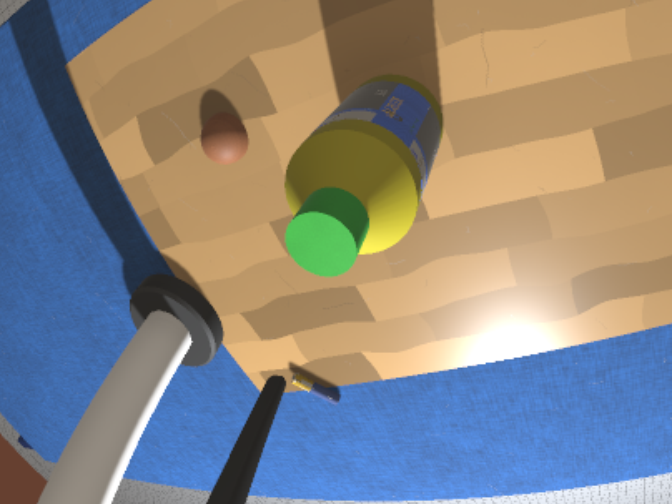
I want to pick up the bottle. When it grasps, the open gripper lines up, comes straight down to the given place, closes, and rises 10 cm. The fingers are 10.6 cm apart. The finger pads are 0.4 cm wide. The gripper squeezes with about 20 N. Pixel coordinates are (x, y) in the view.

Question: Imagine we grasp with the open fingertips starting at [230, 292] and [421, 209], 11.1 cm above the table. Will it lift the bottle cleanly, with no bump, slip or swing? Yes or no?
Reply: No
